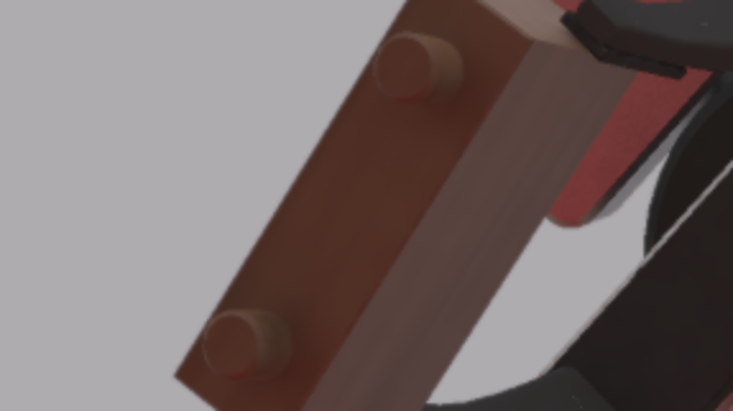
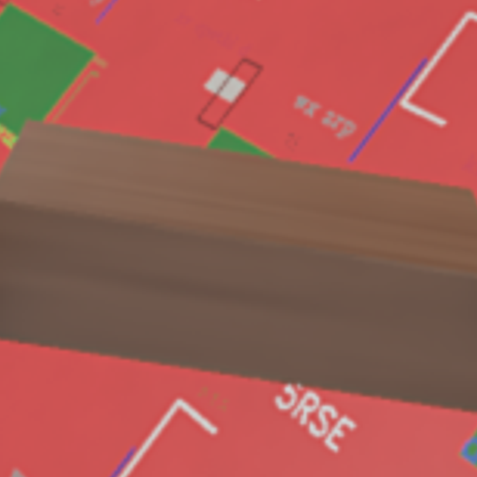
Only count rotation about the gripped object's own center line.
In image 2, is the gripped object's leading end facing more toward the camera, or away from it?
away
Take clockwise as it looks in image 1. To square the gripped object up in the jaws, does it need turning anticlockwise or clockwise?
clockwise
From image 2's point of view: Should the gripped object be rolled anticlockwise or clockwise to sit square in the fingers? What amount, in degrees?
anticlockwise, 9 degrees
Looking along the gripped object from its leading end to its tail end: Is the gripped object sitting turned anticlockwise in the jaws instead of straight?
yes
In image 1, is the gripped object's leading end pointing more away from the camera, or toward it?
toward
